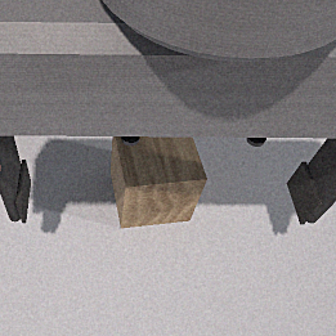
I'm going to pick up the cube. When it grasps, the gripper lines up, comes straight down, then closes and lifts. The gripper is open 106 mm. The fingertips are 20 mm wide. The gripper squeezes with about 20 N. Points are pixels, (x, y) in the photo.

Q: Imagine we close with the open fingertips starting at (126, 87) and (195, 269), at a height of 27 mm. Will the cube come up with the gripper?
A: Yes
